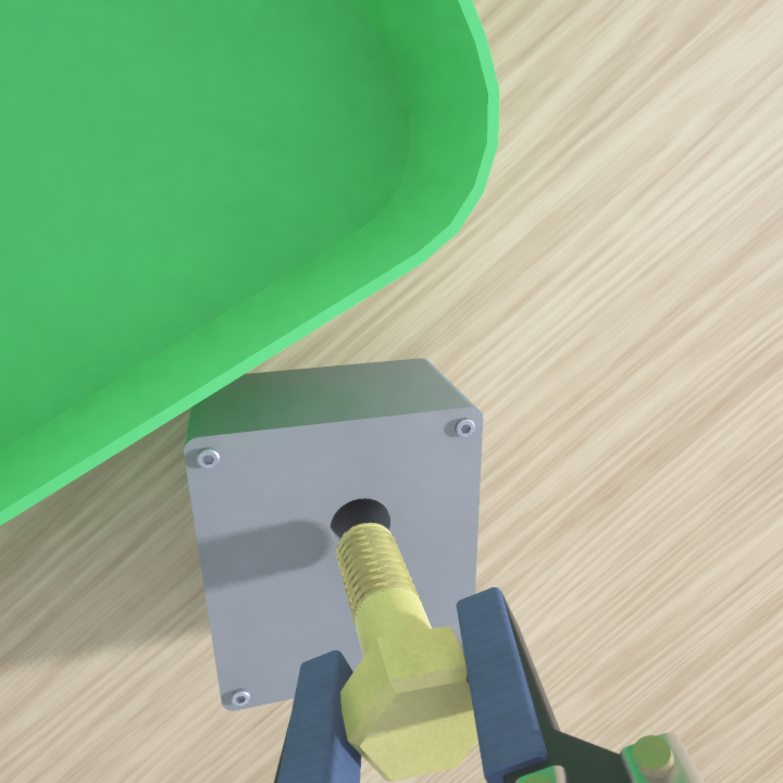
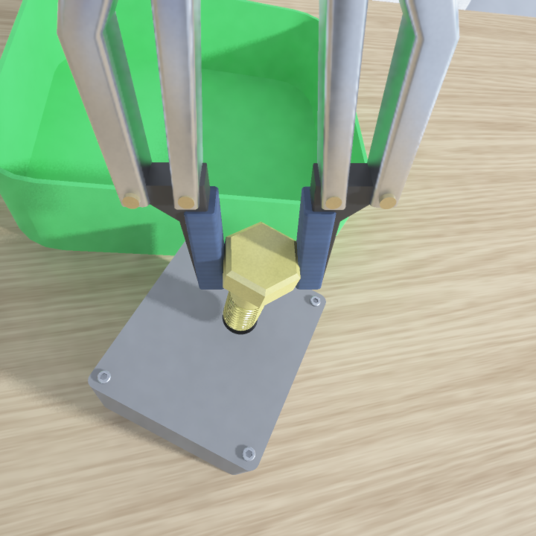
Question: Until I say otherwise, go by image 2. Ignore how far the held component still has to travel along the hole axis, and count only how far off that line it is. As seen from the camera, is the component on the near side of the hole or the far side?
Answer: near
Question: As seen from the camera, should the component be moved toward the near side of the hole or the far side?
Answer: far
